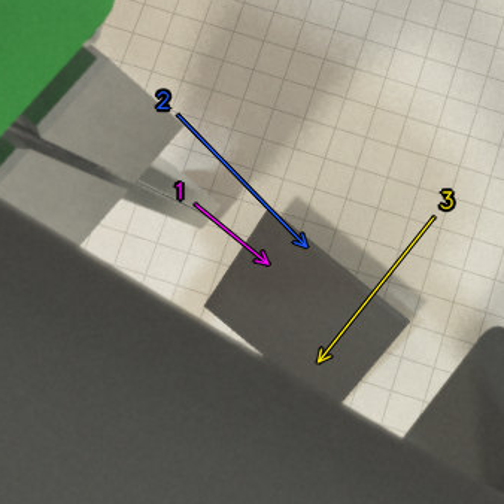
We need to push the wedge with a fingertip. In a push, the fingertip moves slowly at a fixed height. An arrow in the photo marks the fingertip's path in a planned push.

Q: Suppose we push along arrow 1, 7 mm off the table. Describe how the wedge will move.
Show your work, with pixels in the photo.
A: The push goes from (195, 204) to (267, 263).
In the photo, it goes mostly right.
The center of mass is at (313, 300).
The push's line passes through the center of mass.
Pushing right, through the center of mass, slides it with almost no turn.
Answer: It slides along with almost no turn.
